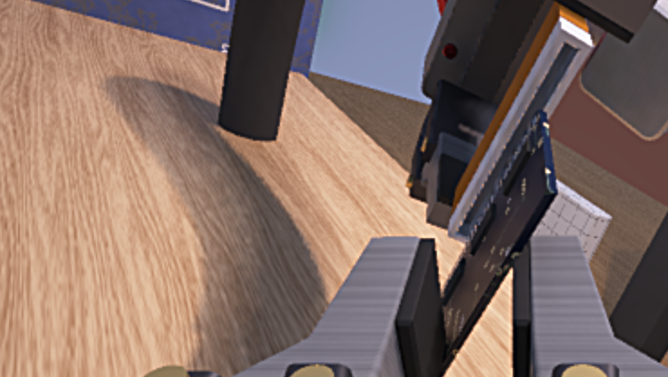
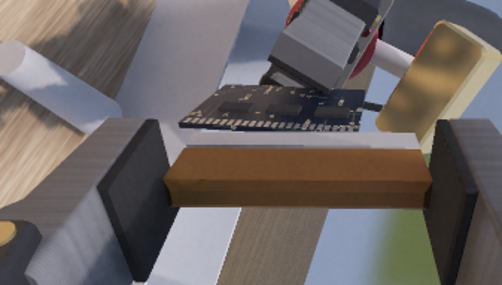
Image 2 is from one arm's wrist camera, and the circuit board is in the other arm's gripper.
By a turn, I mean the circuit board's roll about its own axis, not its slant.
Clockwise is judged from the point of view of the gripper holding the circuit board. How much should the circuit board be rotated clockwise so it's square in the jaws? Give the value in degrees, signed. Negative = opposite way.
-29

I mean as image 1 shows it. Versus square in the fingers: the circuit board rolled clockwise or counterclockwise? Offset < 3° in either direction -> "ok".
Clockwise

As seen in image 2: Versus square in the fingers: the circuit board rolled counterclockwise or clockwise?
Counterclockwise

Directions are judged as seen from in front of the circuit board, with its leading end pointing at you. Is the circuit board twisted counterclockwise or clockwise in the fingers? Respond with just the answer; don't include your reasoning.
Counterclockwise
